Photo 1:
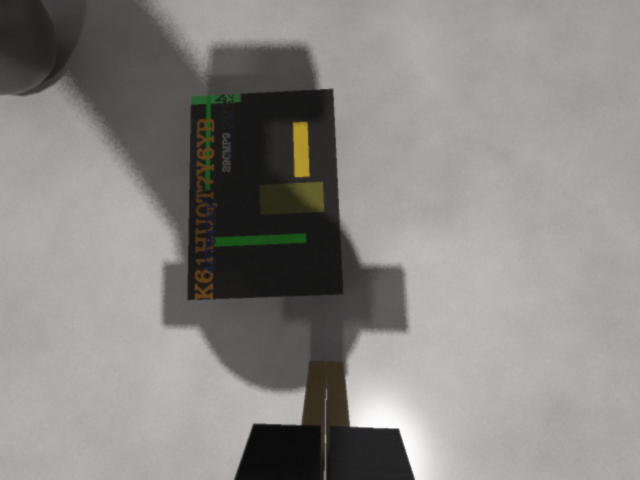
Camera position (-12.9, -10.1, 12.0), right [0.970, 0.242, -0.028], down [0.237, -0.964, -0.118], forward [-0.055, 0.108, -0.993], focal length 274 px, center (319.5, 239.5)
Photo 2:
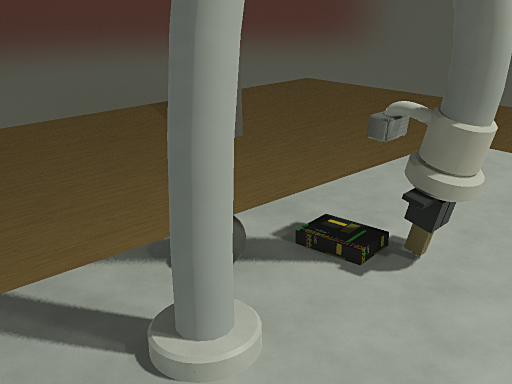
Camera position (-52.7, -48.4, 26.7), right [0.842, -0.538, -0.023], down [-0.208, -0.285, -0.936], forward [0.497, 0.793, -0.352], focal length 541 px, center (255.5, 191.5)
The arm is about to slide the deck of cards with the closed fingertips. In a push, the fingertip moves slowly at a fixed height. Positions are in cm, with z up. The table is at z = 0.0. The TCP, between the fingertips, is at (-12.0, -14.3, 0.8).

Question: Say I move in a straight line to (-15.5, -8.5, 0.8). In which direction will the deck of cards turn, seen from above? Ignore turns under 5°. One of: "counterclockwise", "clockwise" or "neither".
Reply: neither

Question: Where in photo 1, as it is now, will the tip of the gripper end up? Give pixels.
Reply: (276, 220)

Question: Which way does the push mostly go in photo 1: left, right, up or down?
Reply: up

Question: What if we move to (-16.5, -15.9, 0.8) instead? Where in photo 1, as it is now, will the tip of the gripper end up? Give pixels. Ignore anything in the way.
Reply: (203, 394)

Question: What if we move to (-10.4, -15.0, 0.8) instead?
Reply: (360, 413)
